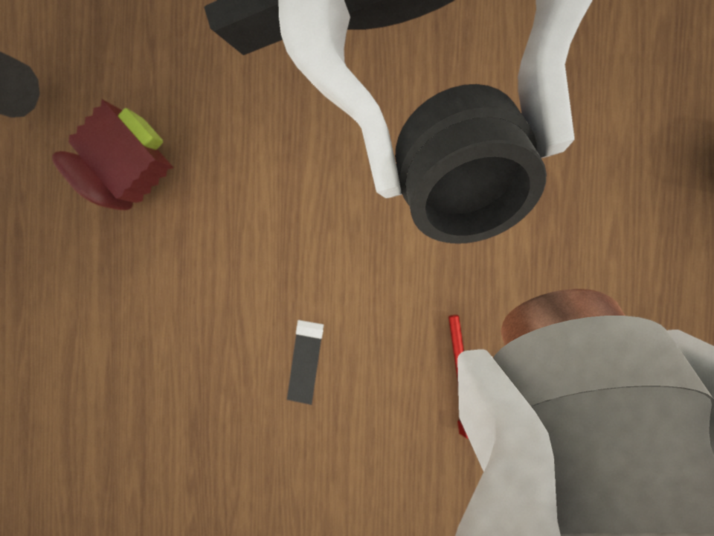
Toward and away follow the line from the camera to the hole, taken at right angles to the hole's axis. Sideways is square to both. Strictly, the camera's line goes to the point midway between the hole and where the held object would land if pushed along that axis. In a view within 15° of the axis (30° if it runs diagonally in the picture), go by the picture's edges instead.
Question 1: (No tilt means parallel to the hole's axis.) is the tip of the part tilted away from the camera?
yes
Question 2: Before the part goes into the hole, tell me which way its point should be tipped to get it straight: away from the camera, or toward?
Toward
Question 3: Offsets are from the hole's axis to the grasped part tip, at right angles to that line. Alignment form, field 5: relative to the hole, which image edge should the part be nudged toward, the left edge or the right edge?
Left edge
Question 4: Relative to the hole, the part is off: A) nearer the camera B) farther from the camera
B
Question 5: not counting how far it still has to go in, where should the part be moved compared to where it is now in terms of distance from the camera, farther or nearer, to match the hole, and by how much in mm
nearer, 11 mm
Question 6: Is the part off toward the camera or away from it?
away
